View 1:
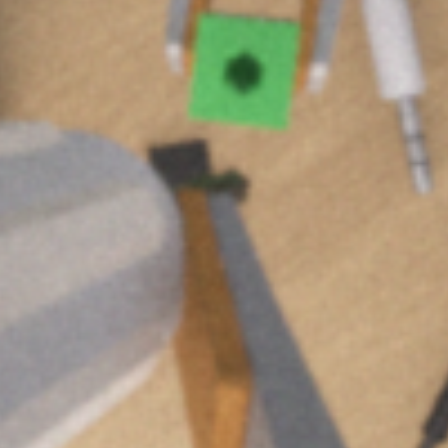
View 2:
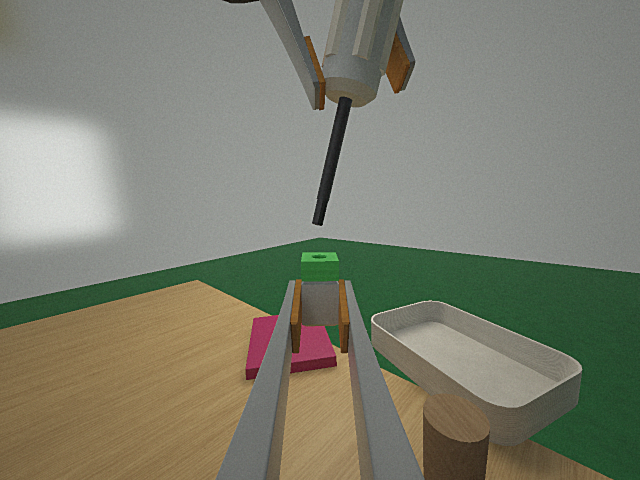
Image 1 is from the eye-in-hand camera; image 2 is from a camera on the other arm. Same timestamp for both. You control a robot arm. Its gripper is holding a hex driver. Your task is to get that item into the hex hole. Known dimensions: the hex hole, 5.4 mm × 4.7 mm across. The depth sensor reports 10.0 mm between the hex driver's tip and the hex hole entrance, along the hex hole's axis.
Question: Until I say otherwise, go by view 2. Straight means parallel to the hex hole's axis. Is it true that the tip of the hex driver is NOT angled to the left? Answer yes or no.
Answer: no

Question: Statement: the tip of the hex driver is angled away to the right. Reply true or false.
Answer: false
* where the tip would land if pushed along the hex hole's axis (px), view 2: (317, 249)

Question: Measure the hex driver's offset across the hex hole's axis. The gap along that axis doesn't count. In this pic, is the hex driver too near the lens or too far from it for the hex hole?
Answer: Too far

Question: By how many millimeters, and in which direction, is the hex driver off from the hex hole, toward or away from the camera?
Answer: 13 mm away from the camera
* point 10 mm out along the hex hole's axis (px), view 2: (319, 229)
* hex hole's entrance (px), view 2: (319, 256)
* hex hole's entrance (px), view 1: (243, 72)
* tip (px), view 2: (317, 224)
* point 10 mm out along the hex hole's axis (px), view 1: (240, 78)
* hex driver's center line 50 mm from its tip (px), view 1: (71, 255)
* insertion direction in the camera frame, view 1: [0.23, -0.05, 0.97]
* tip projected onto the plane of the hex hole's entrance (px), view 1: (235, 174)
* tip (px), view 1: (232, 187)
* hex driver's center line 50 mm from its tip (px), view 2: (347, 93)
